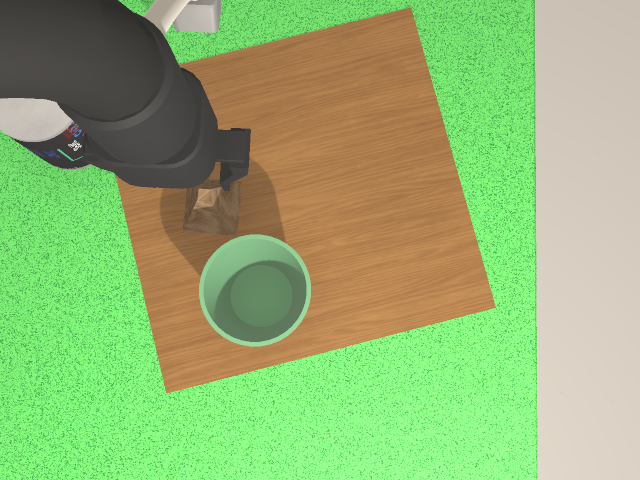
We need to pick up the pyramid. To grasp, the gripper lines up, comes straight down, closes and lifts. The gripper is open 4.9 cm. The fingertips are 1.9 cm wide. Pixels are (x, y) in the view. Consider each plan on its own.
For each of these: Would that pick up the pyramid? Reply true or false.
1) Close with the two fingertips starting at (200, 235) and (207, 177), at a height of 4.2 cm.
true
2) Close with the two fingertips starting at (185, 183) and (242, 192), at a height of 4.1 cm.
true
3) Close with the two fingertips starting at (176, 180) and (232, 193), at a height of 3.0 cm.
true
